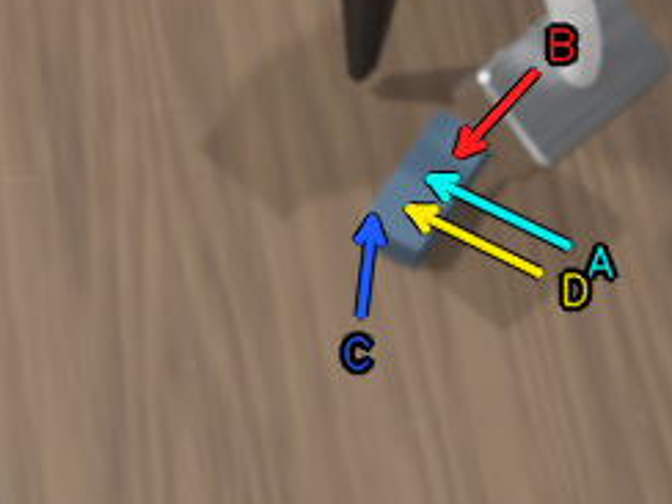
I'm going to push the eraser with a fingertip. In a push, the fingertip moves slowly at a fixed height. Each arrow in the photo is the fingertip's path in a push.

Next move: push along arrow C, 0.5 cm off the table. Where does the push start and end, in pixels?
From (361, 314) to (372, 219)

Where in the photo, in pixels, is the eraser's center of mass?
(427, 188)

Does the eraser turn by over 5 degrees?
Yes
